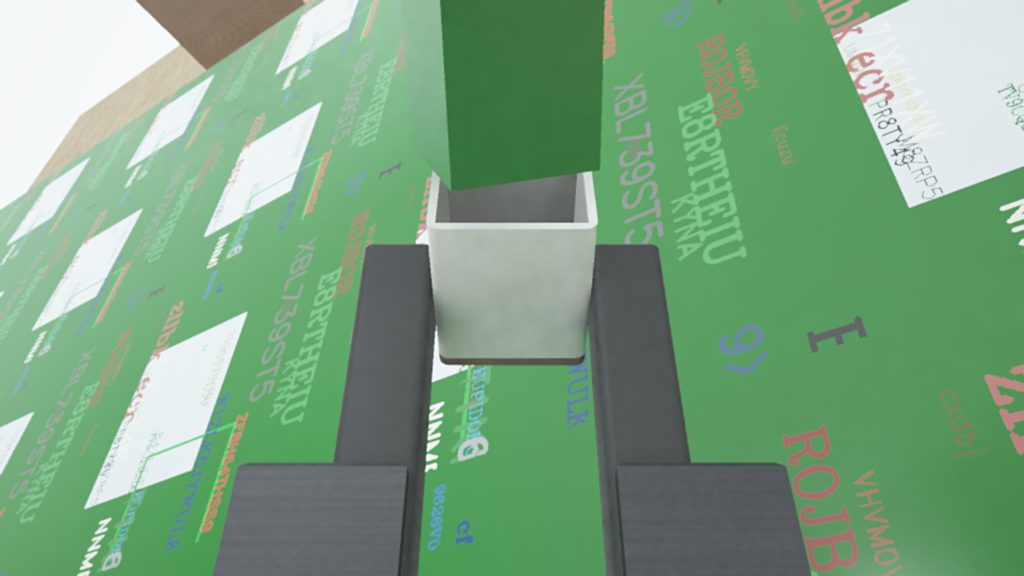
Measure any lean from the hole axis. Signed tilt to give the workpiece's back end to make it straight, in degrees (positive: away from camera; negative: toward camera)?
-16°

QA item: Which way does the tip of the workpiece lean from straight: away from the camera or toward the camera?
The tip leans 16° toward the camera.

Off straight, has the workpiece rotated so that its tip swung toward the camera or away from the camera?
Toward the camera

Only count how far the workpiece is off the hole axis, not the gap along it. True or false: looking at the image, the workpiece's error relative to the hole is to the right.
False

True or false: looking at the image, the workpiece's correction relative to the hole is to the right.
True

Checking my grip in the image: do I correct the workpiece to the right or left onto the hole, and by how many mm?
Right, 1.5 mm

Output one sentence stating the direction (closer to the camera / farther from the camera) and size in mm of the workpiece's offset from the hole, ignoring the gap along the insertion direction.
The workpiece is 0.8 mm closer to the camera.
